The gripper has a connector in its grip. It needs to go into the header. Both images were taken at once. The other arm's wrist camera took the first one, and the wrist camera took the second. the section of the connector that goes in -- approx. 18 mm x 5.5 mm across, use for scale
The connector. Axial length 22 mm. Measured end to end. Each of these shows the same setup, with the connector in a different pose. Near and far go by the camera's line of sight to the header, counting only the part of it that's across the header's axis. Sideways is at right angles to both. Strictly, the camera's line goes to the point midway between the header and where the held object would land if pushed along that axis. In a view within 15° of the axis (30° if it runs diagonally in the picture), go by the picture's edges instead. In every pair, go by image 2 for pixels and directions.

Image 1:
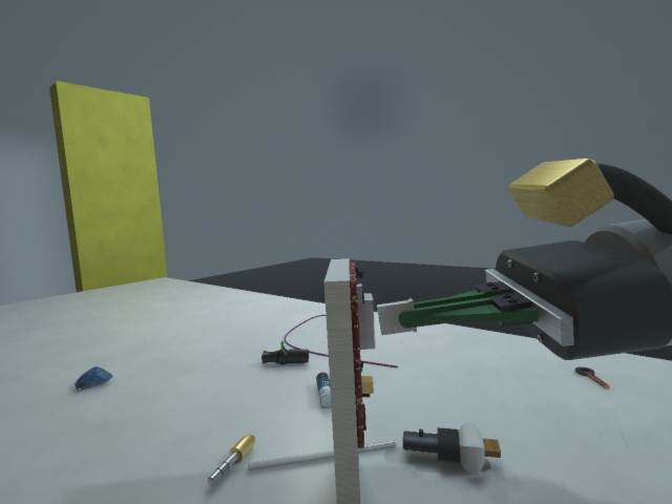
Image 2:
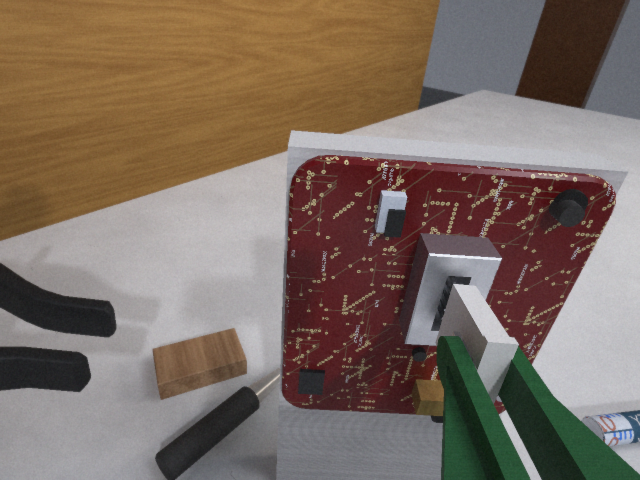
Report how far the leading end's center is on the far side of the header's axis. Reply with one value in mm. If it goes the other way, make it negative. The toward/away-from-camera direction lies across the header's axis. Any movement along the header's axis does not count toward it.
0
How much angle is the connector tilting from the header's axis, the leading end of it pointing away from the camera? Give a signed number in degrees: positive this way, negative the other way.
5
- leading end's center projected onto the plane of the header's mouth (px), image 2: (450, 305)
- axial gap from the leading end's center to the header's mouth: 3 mm

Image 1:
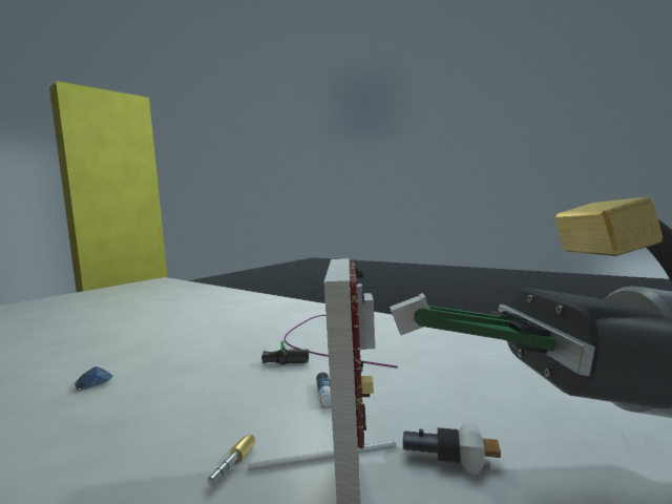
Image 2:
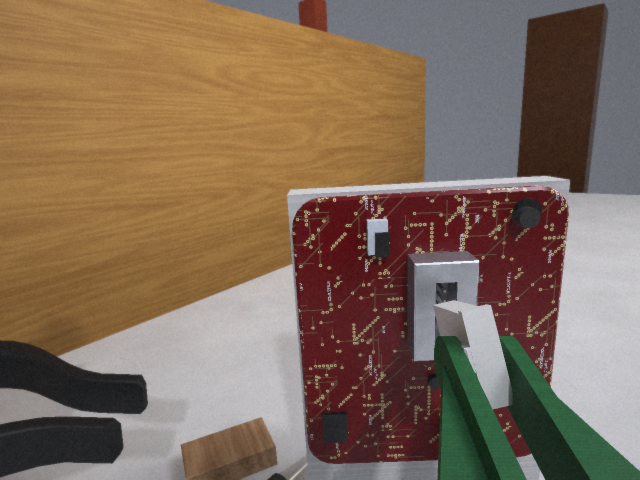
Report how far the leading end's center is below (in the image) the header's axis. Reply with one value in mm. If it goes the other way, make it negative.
1
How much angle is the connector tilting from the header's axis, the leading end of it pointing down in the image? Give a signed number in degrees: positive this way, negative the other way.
18
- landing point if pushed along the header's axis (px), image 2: (437, 315)
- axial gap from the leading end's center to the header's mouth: 13 mm

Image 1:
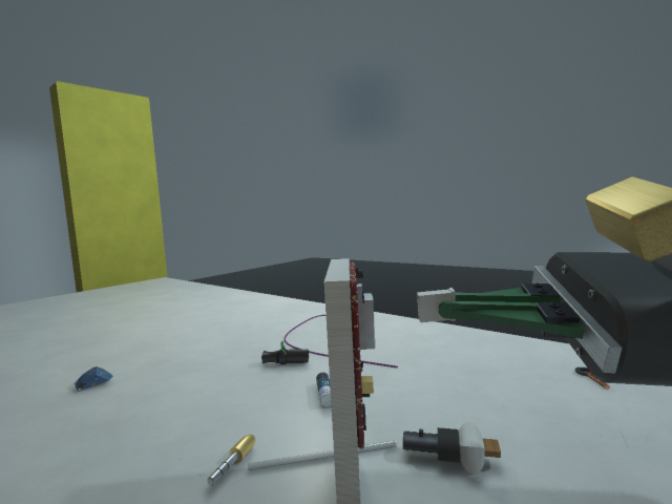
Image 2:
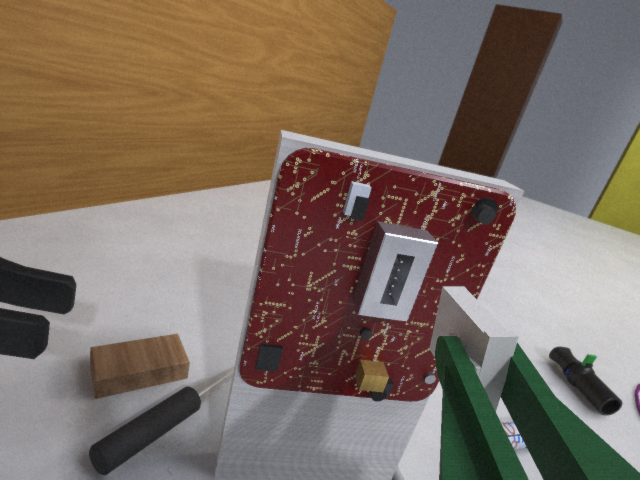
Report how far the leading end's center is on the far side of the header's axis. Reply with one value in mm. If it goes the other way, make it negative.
-3
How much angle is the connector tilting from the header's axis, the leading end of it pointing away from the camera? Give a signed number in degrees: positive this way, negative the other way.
2
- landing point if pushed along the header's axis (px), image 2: (409, 264)
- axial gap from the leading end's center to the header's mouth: 28 mm

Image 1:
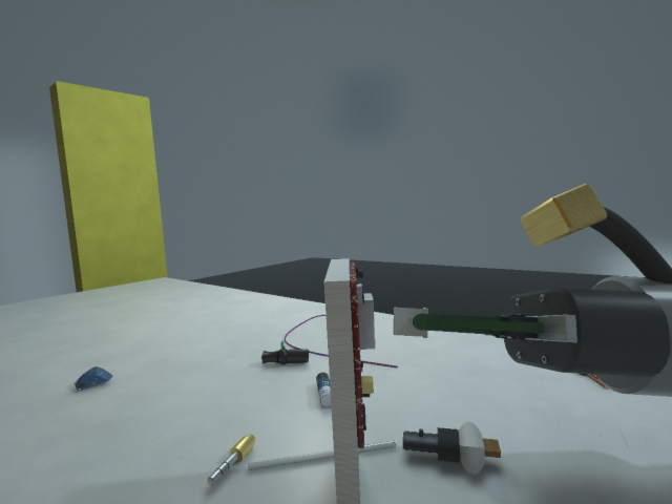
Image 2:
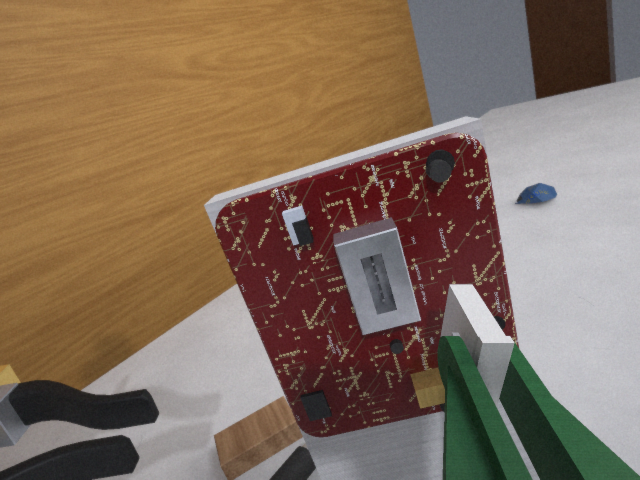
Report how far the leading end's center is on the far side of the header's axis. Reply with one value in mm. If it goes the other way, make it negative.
8
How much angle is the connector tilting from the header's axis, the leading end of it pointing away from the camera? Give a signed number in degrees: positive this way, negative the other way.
-6
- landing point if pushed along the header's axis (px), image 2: (439, 288)
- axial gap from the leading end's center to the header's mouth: 14 mm
